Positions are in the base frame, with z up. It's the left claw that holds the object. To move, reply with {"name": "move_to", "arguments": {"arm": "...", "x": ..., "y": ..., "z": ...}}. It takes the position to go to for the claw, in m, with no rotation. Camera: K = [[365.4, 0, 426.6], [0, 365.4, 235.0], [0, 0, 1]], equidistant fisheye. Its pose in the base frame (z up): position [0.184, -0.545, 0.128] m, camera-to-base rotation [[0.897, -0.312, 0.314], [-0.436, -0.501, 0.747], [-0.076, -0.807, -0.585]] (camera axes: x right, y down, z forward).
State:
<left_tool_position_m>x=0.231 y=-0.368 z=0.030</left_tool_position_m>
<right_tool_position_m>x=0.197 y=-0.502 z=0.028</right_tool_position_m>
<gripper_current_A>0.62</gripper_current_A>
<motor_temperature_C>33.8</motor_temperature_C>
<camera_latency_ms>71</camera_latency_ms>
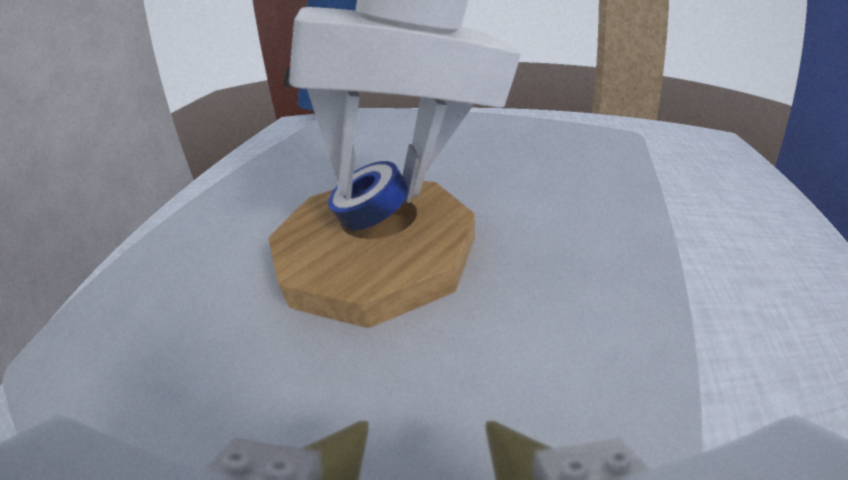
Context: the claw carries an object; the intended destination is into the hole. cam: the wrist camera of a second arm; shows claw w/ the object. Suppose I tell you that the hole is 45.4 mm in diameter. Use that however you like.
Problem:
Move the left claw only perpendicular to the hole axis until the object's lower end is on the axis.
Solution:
{"name": "move_to", "arguments": {"arm": "left", "x": 0.232, "y": -0.371, "z": 0.030}}
